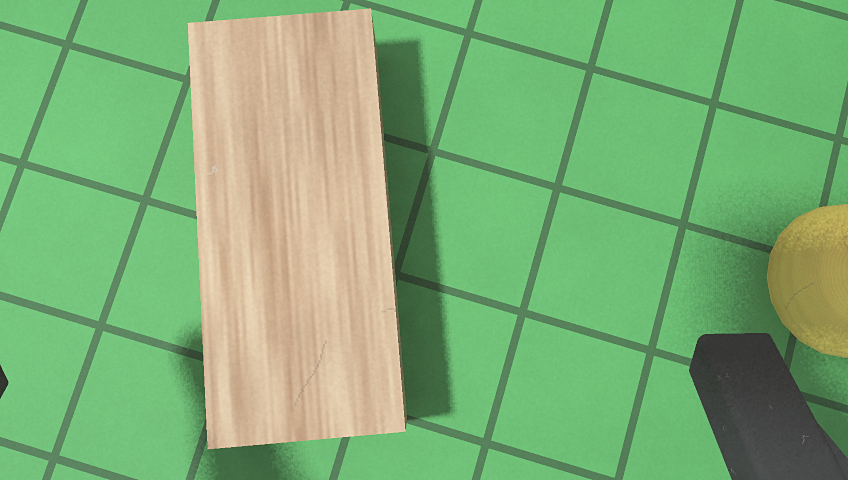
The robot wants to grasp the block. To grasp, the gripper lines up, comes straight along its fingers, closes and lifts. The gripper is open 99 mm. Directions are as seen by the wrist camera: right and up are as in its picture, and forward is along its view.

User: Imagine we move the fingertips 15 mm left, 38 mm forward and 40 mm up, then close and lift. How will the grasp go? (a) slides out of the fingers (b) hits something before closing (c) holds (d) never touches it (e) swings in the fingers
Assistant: c
